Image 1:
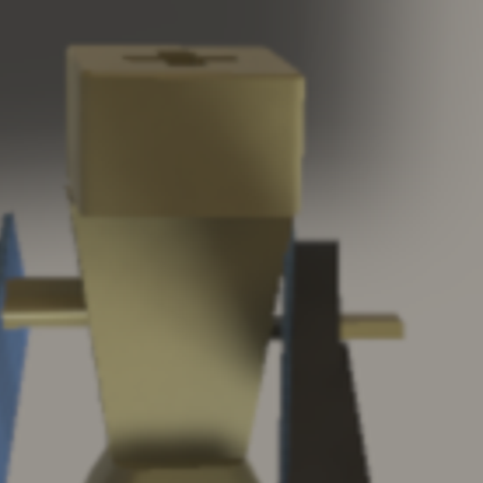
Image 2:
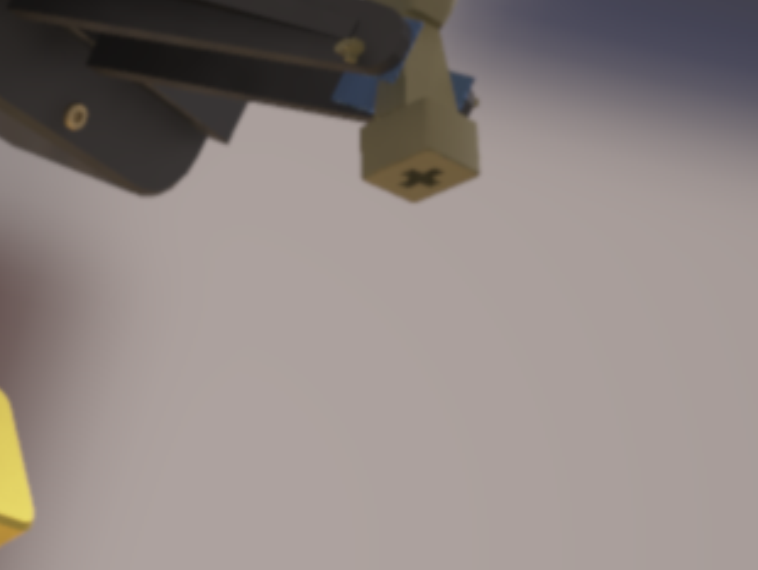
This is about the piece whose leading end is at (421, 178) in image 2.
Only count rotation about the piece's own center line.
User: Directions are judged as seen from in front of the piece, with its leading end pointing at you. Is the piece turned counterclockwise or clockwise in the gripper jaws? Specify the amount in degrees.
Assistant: 12 deg counterclockwise
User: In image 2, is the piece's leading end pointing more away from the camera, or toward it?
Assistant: toward
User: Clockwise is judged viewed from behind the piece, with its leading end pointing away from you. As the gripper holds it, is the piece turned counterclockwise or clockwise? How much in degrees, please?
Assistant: 12 deg clockwise
